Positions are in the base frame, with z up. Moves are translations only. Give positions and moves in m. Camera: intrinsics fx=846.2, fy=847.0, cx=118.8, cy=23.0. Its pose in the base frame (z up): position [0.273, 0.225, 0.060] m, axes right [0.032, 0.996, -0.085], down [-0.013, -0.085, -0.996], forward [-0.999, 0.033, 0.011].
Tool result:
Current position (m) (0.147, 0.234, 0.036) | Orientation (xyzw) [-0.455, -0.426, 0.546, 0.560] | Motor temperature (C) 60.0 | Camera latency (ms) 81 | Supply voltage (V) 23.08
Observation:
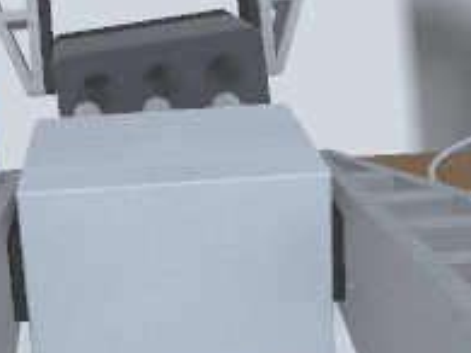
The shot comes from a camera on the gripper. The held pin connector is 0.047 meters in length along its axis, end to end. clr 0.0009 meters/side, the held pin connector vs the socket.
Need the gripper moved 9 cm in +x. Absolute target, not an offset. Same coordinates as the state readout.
(0.237, 0.234, 0.036)
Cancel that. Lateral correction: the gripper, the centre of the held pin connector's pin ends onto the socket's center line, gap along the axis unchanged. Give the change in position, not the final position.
(0.000, 0.003, 0.002)
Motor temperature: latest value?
60.0 C
